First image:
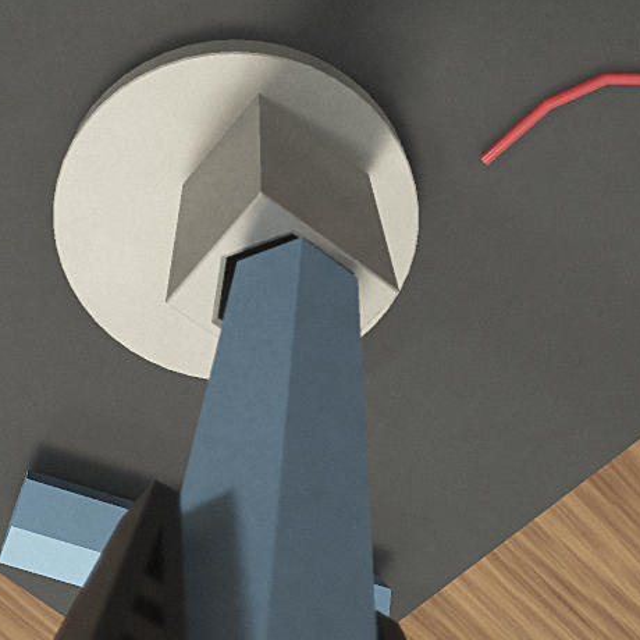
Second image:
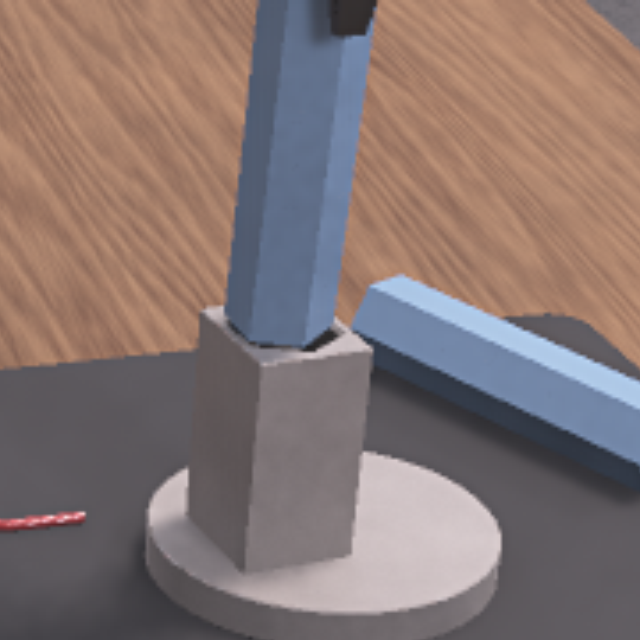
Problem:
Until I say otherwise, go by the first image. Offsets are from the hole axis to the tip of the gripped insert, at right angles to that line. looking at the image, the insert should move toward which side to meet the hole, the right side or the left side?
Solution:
the left side
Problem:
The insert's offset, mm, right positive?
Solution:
1.9 mm
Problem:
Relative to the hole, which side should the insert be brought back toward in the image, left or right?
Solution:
Left
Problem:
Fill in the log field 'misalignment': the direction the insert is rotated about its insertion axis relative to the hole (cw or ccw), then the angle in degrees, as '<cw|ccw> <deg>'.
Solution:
ccw 1.8
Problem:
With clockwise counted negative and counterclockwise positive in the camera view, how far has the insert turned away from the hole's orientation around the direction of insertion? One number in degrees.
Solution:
+1.8°
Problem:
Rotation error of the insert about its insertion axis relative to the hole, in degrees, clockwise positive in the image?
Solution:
-1.8
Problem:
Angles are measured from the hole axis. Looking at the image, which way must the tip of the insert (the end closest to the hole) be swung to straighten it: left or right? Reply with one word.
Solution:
left
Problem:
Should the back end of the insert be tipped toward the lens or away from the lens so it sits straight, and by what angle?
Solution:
Away from the lens, 6.6°
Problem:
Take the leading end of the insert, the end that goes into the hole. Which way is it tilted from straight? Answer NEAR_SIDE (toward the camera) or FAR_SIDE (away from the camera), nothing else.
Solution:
FAR_SIDE
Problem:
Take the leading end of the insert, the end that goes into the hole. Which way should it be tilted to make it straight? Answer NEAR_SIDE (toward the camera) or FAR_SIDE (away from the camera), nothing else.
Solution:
NEAR_SIDE
